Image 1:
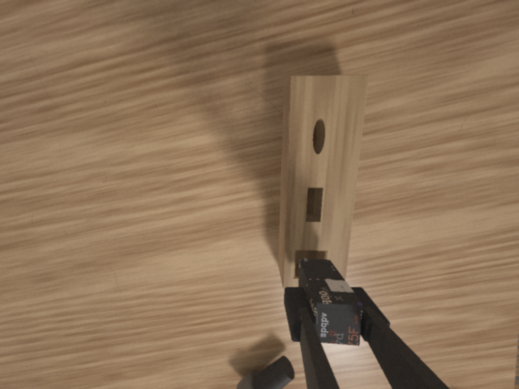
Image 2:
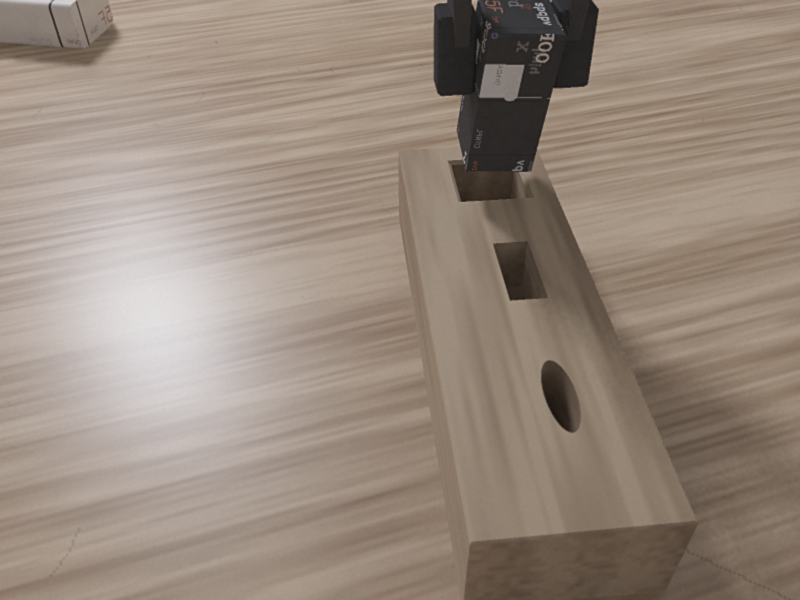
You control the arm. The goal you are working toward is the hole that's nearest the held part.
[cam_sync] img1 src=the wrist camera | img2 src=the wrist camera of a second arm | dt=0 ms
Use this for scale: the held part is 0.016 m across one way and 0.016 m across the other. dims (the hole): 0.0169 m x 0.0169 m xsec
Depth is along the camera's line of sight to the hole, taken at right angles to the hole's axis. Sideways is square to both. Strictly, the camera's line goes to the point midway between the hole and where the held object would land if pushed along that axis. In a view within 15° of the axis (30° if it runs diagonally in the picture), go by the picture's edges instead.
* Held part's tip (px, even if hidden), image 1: (313, 272)
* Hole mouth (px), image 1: (310, 264)
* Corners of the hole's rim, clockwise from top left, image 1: (296, 251), (326, 251), (323, 277), (294, 277)
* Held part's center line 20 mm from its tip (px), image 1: (324, 295)
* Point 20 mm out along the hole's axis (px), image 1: (322, 288)
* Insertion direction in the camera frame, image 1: [0.02, -0.21, 0.98]
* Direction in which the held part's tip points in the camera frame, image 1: [0.09, -0.09, 0.99]
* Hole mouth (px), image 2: (489, 178)
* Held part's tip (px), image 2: (492, 152)
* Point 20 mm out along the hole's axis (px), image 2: (495, 106)
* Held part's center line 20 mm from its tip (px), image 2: (507, 81)
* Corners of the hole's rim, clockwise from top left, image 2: (451, 162), (515, 158), (529, 195), (461, 199)
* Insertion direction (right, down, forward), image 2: [0.01, 0.73, 0.68]
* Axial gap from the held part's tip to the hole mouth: 7.7 mm
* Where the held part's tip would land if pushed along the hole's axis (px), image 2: (490, 178)
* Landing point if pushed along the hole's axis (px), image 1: (309, 264)
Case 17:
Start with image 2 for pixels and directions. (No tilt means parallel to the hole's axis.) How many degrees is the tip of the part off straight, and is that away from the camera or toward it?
5°, away from the camera
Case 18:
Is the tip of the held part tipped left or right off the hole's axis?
Left
